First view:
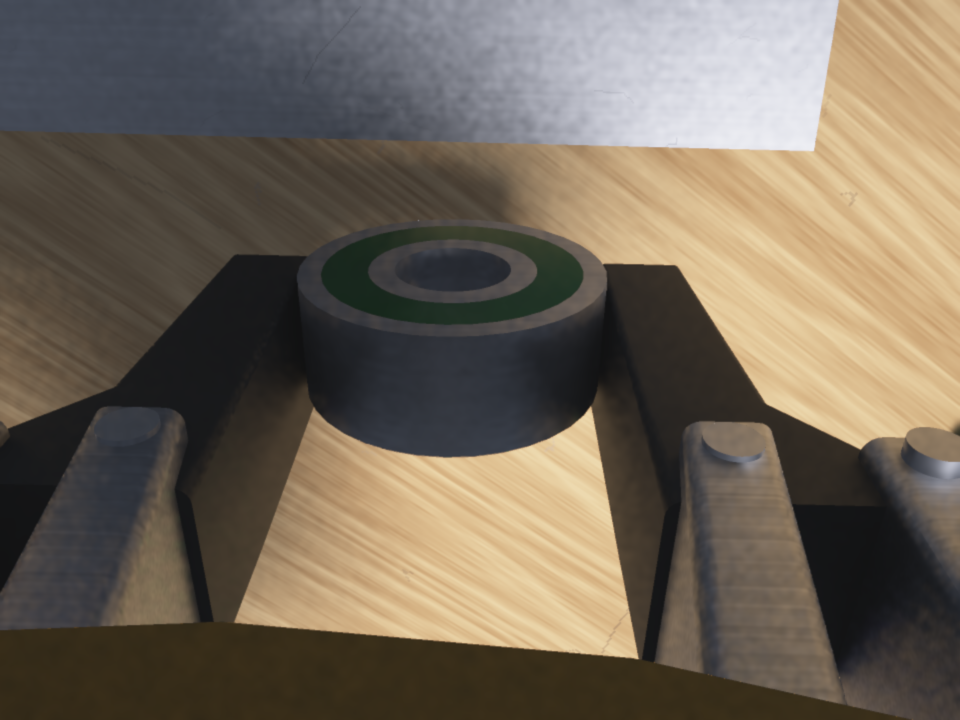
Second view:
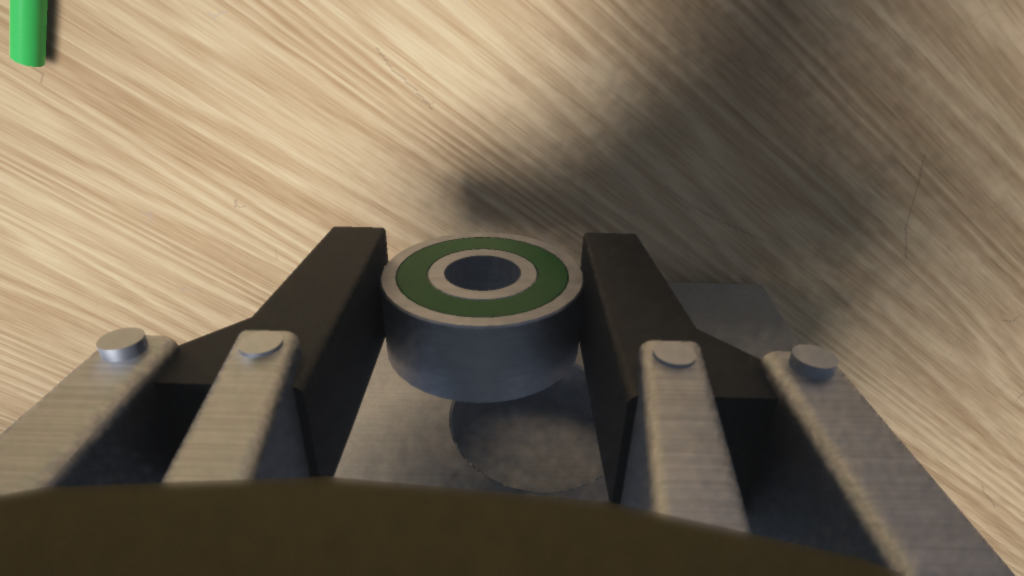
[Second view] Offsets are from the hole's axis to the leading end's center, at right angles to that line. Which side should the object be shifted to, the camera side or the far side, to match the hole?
The camera side, 0.7 mm.
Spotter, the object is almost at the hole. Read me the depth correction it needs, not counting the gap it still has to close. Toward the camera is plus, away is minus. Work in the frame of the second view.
+0.7 mm
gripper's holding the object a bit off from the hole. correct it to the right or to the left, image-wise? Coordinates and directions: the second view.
to the right
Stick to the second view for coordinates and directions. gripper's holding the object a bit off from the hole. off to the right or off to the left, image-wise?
to the left
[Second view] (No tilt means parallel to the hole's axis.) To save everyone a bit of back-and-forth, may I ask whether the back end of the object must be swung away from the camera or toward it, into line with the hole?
Toward
